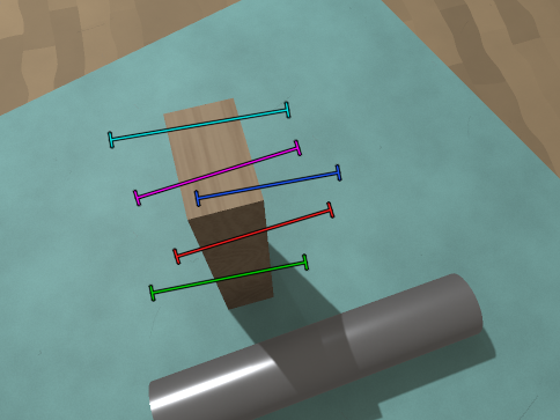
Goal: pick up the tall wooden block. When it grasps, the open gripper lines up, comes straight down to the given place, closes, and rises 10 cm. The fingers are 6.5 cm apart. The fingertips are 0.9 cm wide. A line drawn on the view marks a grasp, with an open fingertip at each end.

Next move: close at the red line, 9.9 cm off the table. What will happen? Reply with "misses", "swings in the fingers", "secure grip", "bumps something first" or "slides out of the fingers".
secure grip
